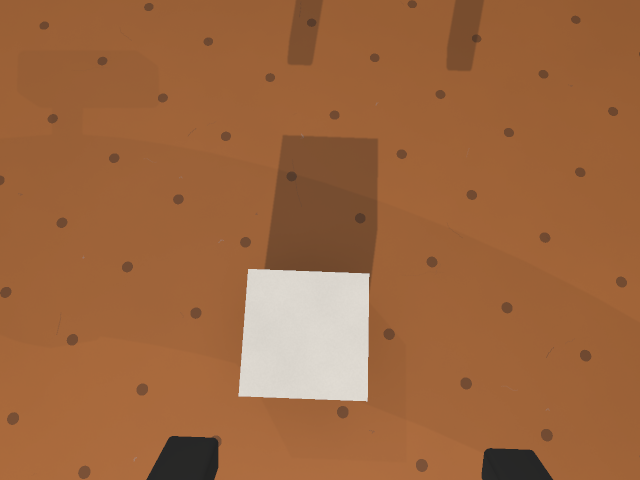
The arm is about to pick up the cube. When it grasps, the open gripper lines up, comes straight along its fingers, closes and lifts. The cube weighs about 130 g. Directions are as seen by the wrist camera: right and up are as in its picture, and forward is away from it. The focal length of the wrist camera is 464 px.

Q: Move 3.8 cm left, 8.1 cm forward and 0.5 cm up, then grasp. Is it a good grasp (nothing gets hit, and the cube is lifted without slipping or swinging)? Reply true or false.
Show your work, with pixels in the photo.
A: Open fingertips: (172, 357) and (331, 363)
Their height above the table: 3.9 cm
Way in: a finger hits the cube at (360, 389).
Answer: false
